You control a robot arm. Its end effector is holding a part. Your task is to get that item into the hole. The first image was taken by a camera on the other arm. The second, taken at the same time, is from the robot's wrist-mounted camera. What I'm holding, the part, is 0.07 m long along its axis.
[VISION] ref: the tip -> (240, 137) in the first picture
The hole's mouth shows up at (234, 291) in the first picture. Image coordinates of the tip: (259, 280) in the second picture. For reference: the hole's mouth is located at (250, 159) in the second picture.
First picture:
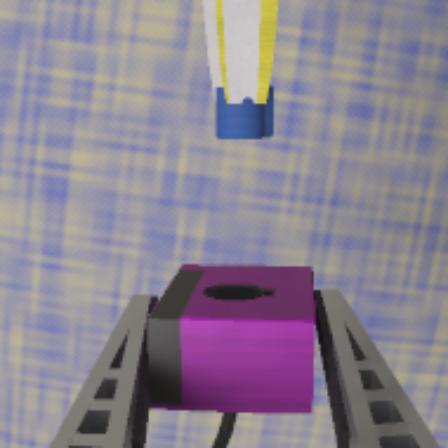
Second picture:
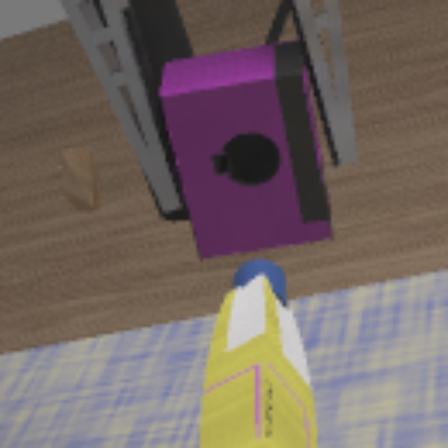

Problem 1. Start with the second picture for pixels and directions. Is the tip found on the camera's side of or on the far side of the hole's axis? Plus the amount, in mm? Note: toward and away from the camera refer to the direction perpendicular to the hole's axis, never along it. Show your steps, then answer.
The second picture: tip at (259, 280), hole at (250, 159)
The first picture: tip at (240, 137), hole at (234, 291)
Let g be the gap along the axis, d the offset away from the second picture's camera, and s the offset to the right in the second picture
s ≈ 1.6 mm
In the second picture it looks 20.3 mm out along the axis: 0.45 g + 0.89 d - 0.01 s = 20.3
In the first picture it looks 27.7 mm out along the axis: 0.96 g + 0.26 d + 0.07 s = 27.7
Solving: g = 26.1 mm, d = 9.6 mm
So: 9.6 mm to the far side

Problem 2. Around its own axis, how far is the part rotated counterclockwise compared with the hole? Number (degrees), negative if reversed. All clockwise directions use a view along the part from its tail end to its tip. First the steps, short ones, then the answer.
Across its tip, its midline runs from (234, 294) to (284, 267)
Matched to the hole, that would run from (230, 285) to (288, 276)
So it's rolled about 23° counterclockwise
So: 23

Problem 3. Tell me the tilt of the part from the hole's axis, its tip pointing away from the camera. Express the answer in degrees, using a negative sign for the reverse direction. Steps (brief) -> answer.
Tip at (259, 280)
30 mm back along its center line: (259, 392)
If it were straight, that would be at (259, 392)
The difference has a component of 0.6 px away from the camera
At about 5.35 px/mm, that's 0.6 / 5.35 = 0.1 mm
Its tail end leans asin(0.1 / 30) = 0° that way
So: 0
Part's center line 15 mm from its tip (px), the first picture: (239, 55)
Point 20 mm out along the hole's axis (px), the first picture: (234, 178)
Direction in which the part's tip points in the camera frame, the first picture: [0.00, 1.00, 0.07]
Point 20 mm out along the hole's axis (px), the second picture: (250, 213)
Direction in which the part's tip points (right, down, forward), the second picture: [0.02, -0.53, 0.85]
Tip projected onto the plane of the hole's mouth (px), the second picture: (259, 205)
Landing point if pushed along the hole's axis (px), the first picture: (240, 277)
